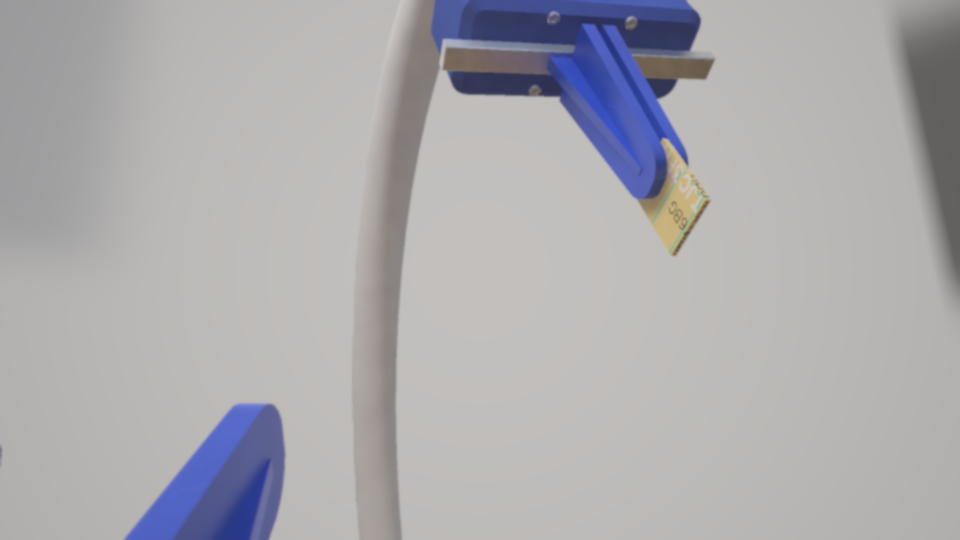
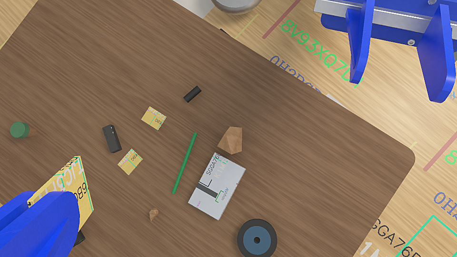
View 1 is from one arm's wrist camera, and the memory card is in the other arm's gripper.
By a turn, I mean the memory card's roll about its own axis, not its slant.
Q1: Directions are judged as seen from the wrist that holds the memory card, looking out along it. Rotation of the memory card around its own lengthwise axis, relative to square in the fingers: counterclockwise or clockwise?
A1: counterclockwise
